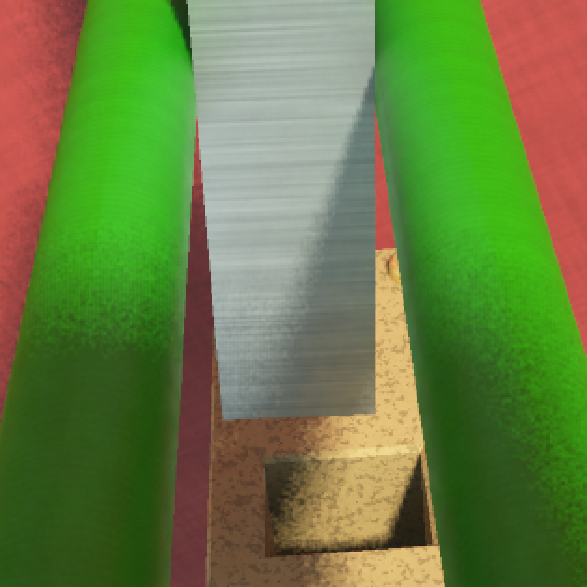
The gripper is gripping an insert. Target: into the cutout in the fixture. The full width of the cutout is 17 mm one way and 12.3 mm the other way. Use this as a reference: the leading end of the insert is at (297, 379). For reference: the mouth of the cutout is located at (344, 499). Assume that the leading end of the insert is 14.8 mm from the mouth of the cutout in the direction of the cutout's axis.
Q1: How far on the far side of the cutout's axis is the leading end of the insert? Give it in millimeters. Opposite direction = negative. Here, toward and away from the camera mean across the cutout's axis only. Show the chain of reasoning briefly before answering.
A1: Tip at (297, 379), cutout at (344, 499)
Gap along the axis ≈ 14.8 mm
Pushed straight in, it lands at (309, 482)
Its miss has a component of 20.5 px further from the camera
Scale that way ≈ 7.48 px/mm
Offset = 20.5 / 7.48 = 2.7 mm
Final answer: 2.7

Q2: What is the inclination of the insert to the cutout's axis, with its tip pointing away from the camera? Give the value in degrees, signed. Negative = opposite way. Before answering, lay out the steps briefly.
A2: If it were straight, the insert would be seen about 46° from end-on
It's seen about 45° from end-on
Its rear end leans 46 - 45 = 1° nearer to the camera, so its tip points further from the camera
Final answer: 1

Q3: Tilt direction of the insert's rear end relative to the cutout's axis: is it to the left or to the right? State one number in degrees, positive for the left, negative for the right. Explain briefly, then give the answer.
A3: Tip at (297, 379)
30 mm back along its center line: (286, 134)
If it were straight, that would be at (268, 132)
The difference has a component of 17.6 px to the right
At about 11.16 px/mm, that's 17.6 / 11.16 = 1.6 mm
Its rear end leans asin(1.6 / 30) = 3° that way, so its tip points to the left
Final answer: -3

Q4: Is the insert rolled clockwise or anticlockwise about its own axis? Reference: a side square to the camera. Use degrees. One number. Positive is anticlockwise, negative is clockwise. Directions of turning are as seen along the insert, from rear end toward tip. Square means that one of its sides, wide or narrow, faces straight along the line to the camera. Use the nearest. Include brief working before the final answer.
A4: Across its tip, its midline runs from (223, 382) to (371, 376)
Square to the camera, that would run from (223, 382) to (371, 376)
So it's rolled about 0°
Final answer: 0

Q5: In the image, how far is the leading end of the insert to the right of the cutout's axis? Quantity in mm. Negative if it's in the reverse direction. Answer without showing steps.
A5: -3.5

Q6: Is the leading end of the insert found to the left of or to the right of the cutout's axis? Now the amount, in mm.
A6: Left, 3.5 mm
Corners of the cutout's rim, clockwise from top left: (263, 460), (420, 448), (433, 541), (264, 553)
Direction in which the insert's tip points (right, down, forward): [0.05, 0.86, 0.51]
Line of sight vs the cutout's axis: 41°
